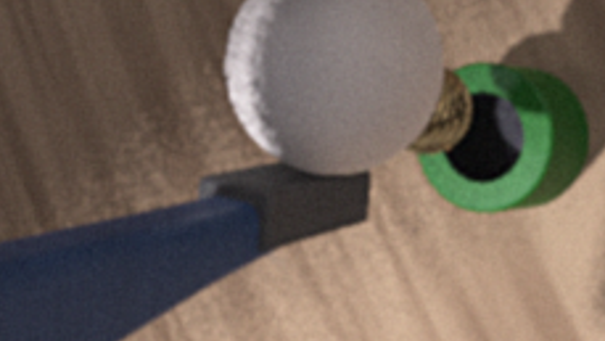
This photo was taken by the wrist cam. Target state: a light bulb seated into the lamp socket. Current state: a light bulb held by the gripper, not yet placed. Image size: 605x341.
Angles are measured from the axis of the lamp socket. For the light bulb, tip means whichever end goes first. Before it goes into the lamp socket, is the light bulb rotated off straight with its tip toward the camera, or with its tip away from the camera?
It's rotated with its tip away from the camera.
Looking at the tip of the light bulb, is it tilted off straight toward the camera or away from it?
Away
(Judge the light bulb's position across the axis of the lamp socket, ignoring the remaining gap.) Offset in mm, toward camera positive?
1 mm
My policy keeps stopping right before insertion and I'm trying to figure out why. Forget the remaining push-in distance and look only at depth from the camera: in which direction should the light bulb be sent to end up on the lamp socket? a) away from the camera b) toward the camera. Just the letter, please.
a
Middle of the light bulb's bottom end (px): (431, 110)
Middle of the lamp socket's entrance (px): (482, 137)
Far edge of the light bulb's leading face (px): (391, 109)
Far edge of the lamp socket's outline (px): (440, 135)
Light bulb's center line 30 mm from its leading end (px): (320, 58)
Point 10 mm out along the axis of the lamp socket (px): (451, 137)
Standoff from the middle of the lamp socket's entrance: 18 mm
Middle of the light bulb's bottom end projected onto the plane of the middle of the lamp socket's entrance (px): (488, 114)
